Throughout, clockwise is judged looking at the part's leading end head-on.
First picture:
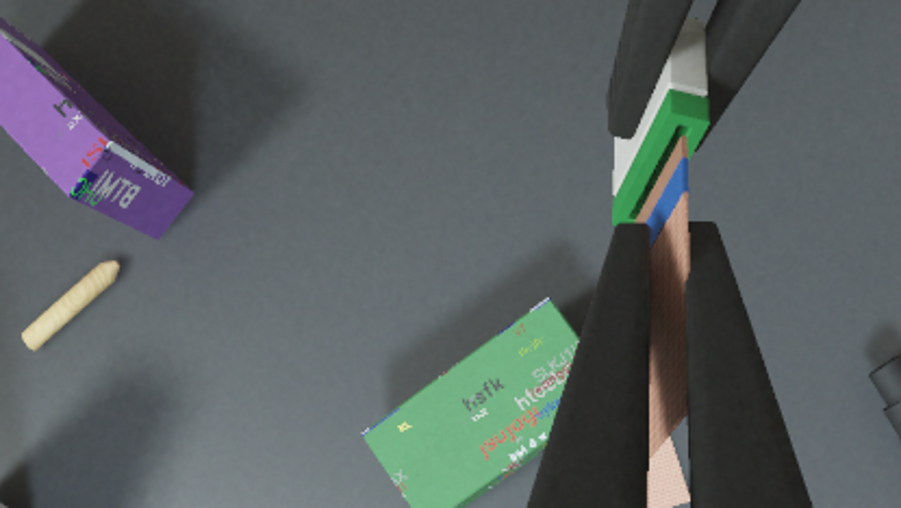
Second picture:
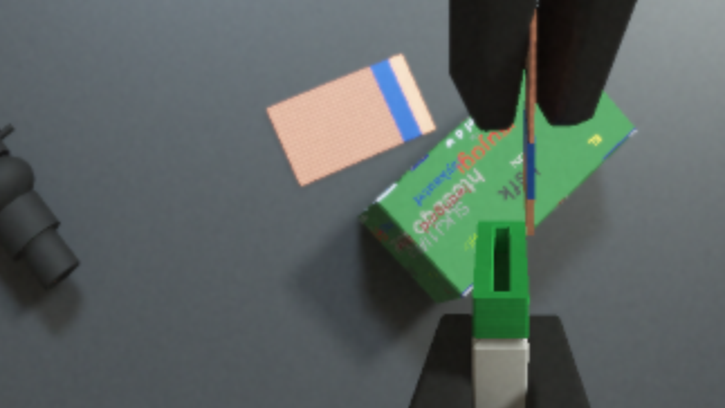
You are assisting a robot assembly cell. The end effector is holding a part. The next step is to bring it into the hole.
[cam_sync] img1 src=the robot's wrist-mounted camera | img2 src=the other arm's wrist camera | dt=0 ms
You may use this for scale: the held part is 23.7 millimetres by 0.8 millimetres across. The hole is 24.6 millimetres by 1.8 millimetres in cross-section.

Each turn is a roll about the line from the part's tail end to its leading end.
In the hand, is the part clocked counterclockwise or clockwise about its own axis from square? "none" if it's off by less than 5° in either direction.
Counterclockwise
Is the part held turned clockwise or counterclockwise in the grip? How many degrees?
Counterclockwise, 20°
